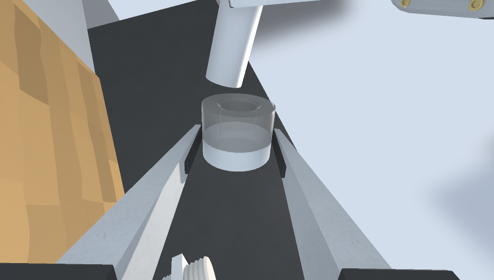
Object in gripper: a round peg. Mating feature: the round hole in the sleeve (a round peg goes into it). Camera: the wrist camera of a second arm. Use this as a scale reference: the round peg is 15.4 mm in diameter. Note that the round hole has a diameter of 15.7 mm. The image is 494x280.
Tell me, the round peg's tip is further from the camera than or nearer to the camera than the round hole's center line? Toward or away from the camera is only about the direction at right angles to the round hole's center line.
Further

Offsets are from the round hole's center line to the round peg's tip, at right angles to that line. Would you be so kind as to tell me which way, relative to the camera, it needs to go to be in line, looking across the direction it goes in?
Toward the camera

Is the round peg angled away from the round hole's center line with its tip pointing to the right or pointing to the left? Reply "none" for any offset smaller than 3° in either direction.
Left

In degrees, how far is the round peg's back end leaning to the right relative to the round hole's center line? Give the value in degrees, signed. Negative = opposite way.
+12
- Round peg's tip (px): [223, 80]
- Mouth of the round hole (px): [239, 103]
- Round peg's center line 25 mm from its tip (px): [238, 16]
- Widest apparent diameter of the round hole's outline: 37 px
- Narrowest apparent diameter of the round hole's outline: 12 px
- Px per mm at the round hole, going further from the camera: 0.8
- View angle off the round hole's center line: 72°
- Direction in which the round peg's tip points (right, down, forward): [-0.28, 0.85, 0.45]
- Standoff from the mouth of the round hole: 8 mm
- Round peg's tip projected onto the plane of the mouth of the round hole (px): [223, 99]
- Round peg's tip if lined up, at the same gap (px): [240, 84]
